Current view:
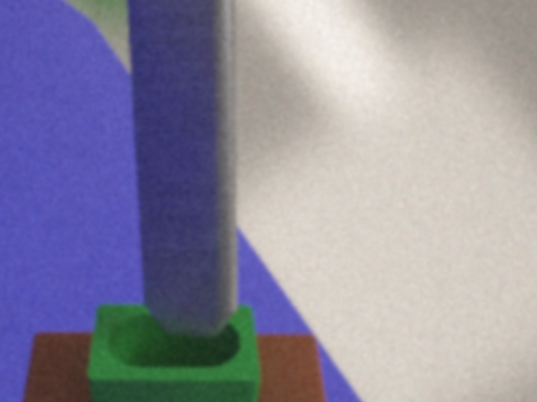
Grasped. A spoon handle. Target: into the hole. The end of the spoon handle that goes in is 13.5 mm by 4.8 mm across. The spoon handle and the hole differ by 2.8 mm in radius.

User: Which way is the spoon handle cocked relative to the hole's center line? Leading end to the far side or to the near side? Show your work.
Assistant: If it were straight, the spoon handle would be seen about 44° from end-on
It's seen about 67° from end-on
Its tail end leans 67 - 44 = 23° to the far side, so its leading end points to the near side
Final answer: near side
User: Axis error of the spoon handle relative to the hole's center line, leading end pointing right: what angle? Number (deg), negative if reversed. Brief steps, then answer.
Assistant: Leading end at [190, 331]
30 mm back along its center line: [183, 114]
If it were straight, that would be at [195, 145]
The difference has a component of 12.1 px left
At about 8.35 px/mm, that's 12.1 / 8.35 = 1.4 mm
Its tail end leans asin(1.4 / 30) = 3° that way, so its leading end points right
Final answer: 3
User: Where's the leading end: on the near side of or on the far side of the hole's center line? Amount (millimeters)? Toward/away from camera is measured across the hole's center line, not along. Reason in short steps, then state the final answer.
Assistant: Leading end at [190, 331], hole at [174, 340]
Gap along the axis ≈ 2.0 mm
Pushed straight in, it lands at [190, 341]
Its miss has a component of 0.7 px to the near side
Scale that way ≈ 5.07 px/mm
Offset = 0.7 / 5.07 = 0.1 mm
Final answer: near side, 0.1 mm
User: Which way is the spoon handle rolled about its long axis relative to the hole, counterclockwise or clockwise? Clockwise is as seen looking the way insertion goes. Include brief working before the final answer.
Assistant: Across its leading end, its midline runs from [163, 329] to [218, 333]
Matched to the hole, that would run from [162, 332] to [219, 330]
So it's rolled about 17° clockwise
Final answer: clockwise
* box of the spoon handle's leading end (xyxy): [163, 326, 218, 337]
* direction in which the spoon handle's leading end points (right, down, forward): [0.04, 0.94, 0.33]
